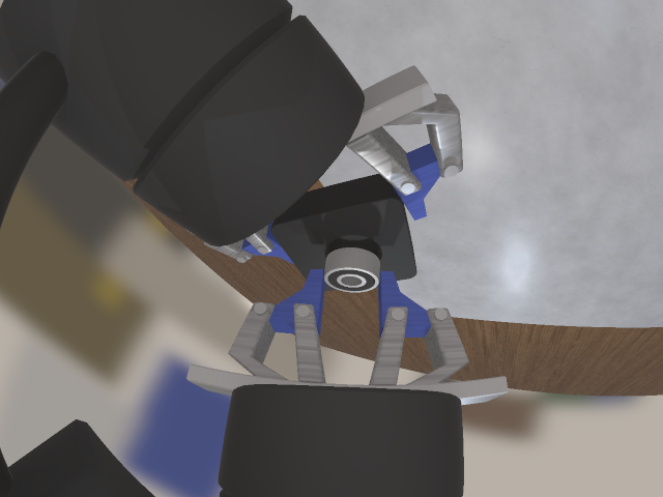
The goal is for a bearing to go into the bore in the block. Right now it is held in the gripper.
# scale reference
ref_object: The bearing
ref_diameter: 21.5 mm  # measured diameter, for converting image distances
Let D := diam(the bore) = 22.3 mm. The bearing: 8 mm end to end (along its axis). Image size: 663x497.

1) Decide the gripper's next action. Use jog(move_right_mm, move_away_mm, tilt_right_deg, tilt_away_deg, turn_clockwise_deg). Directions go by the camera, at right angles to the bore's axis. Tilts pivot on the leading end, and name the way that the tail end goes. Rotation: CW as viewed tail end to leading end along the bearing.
jog(0.1, 0.1, 3, -7, 0)

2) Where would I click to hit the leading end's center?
(353, 262)

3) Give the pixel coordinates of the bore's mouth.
(353, 254)

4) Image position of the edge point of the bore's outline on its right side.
(380, 255)

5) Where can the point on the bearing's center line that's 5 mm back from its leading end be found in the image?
(352, 273)

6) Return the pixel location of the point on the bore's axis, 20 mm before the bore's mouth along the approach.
(352, 297)

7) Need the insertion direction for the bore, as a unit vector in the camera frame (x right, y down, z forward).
[0.07, -0.76, 0.65]

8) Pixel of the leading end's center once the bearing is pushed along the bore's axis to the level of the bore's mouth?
(353, 254)
